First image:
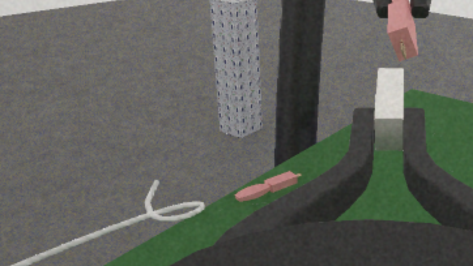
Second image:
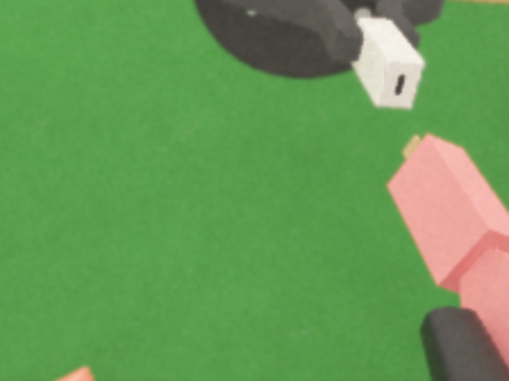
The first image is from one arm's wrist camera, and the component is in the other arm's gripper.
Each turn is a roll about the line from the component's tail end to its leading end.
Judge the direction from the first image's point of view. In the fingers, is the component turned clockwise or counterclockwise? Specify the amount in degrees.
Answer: 20° counterclockwise
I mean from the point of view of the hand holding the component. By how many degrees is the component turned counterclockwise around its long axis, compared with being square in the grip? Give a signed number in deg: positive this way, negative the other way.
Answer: -20
